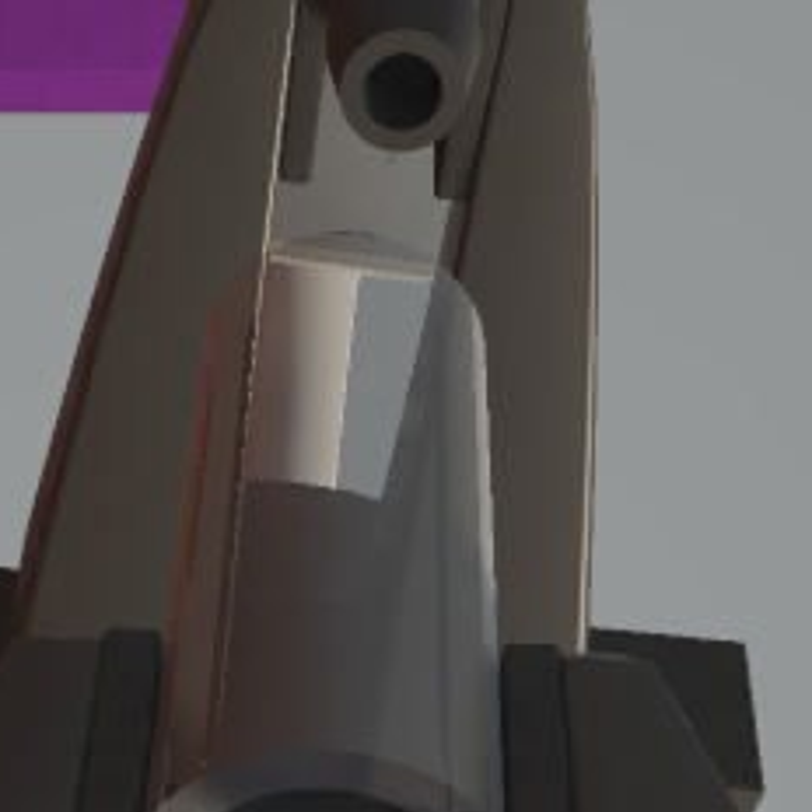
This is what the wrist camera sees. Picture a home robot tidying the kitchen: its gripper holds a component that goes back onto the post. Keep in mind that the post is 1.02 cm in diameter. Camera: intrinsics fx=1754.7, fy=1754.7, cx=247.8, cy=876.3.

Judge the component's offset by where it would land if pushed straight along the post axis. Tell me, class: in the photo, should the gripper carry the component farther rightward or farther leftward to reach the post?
It should carry it farther rightward.
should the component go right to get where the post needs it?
yes
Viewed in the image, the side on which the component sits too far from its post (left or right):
Left
